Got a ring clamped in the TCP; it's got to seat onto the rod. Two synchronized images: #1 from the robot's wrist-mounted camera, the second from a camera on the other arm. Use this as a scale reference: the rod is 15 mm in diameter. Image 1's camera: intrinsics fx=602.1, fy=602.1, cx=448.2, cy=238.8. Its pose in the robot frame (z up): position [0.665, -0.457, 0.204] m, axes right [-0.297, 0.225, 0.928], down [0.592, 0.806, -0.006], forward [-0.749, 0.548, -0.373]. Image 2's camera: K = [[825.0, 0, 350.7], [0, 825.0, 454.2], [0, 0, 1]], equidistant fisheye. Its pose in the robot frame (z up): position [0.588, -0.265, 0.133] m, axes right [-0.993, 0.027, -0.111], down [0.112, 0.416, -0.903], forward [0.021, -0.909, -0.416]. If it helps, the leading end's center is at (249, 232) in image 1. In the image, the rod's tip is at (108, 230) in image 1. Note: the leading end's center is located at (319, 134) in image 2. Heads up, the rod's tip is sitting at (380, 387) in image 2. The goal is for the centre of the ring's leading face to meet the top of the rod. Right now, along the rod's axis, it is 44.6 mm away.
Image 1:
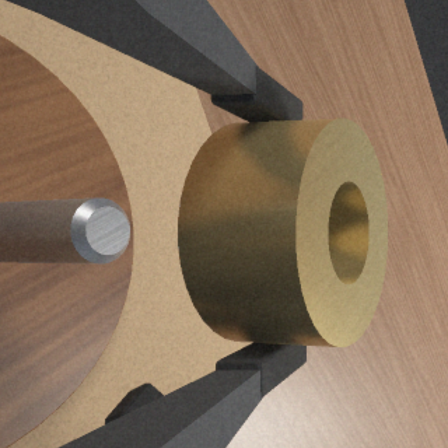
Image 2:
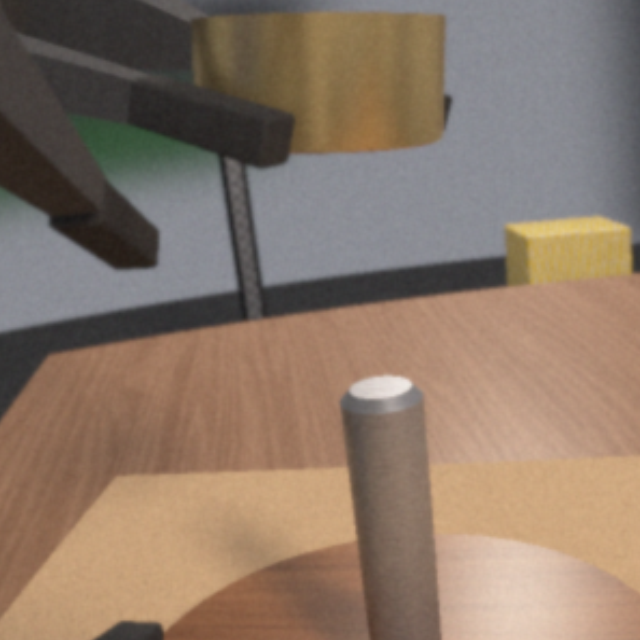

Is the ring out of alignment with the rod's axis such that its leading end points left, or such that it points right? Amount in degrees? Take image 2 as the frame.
left, 6 degrees
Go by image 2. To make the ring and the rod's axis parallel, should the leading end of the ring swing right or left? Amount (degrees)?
right, 6 degrees
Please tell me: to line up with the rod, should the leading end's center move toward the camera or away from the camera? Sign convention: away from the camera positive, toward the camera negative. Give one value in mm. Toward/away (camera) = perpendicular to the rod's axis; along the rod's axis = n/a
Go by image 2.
-3
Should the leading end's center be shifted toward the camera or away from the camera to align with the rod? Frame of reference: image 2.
toward
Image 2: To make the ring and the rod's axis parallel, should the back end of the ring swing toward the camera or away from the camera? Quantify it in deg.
away, 5 degrees
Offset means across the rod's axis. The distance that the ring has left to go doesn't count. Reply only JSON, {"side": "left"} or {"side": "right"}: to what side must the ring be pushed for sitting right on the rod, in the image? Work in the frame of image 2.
{"side": "right"}
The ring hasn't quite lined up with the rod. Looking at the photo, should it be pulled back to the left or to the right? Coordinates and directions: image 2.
It should be pulled back to the right.
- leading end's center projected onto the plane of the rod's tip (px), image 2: (349, 385)
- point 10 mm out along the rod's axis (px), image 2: (374, 333)
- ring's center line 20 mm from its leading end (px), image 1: (347, 233)
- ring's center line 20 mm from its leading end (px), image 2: (318, 16)
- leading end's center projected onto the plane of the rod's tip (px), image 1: (83, 234)
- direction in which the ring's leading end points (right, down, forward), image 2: [0.00, 0.87, 0.50]
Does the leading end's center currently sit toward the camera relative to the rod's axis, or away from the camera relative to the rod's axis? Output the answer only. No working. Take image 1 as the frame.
toward
